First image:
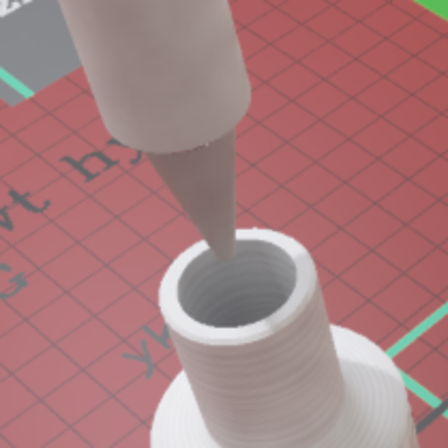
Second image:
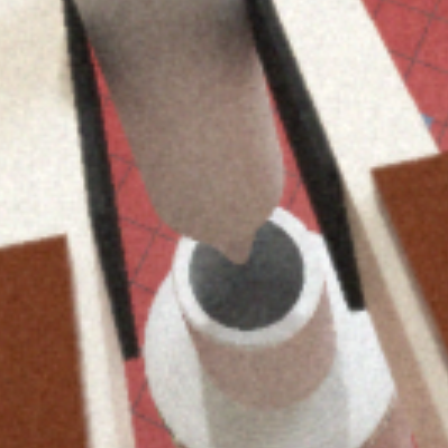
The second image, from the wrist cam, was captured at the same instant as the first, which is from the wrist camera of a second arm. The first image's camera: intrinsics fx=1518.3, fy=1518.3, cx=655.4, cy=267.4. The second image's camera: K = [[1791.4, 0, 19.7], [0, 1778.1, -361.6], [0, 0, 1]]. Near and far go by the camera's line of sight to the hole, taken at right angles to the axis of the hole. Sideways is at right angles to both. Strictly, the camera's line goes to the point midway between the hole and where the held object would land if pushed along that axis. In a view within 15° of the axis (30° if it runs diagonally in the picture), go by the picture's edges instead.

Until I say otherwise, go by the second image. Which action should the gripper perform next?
It's lined up and straight, so push it straight in.
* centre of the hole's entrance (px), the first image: (237, 282)
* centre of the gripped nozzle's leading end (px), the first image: (226, 254)
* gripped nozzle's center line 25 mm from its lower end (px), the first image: (155, 32)
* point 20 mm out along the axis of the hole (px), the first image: (185, 118)
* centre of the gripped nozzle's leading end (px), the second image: (239, 255)
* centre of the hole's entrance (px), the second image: (246, 271)
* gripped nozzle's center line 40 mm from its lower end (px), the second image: (178, 55)
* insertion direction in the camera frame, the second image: [0.20, 0.63, 0.75]
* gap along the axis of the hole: 4.0 mm
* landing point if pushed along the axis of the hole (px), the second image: (243, 271)
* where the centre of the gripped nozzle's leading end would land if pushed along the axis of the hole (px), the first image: (235, 283)

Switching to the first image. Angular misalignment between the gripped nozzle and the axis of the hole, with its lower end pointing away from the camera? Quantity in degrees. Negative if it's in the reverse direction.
0
